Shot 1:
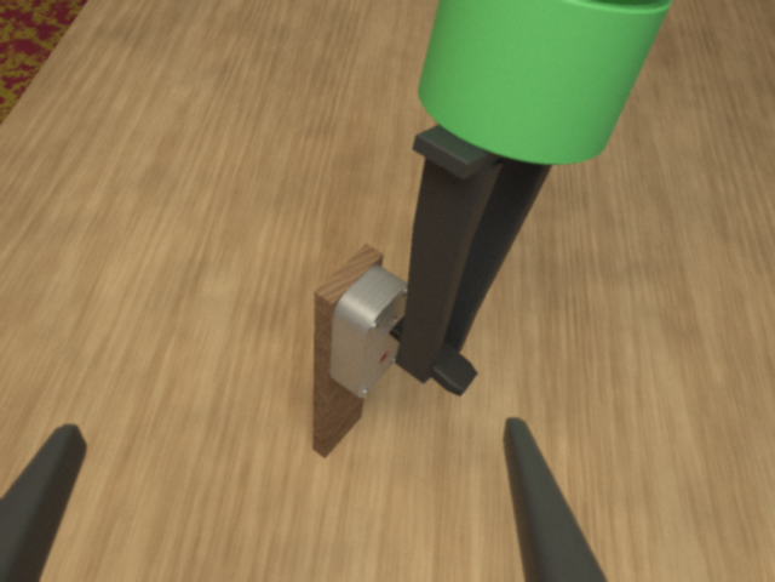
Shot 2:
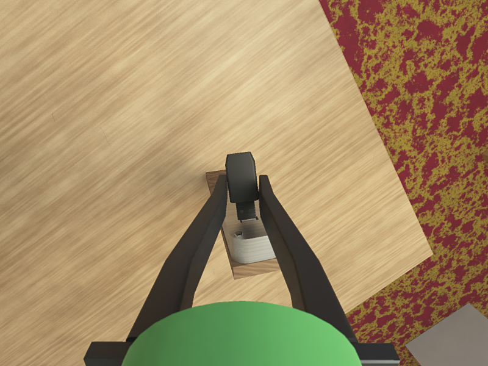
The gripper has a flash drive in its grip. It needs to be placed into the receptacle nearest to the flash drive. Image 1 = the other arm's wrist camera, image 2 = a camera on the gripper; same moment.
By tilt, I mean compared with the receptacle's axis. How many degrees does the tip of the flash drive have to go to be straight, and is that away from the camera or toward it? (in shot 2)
13.2°, away from the camera
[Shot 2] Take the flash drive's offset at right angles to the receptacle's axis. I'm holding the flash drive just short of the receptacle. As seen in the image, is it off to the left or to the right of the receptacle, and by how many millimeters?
To the left, 1.2 mm
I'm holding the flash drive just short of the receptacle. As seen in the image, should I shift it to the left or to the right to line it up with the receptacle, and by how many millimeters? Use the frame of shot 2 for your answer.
To the right, 1.2 mm
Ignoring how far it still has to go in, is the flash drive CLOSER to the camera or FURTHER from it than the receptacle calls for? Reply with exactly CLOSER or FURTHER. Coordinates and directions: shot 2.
CLOSER
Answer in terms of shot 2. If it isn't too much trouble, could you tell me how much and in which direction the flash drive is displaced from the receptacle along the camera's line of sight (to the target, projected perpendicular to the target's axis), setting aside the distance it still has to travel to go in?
2.9 mm toward the camera
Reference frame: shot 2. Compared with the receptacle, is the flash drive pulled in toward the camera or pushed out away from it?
Pulled in
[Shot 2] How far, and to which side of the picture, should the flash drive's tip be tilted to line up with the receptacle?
3.2° to the left
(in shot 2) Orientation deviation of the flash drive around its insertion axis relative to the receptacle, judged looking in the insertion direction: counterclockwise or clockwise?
clockwise
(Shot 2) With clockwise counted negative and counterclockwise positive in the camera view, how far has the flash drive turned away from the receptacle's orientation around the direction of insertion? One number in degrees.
-12.7°
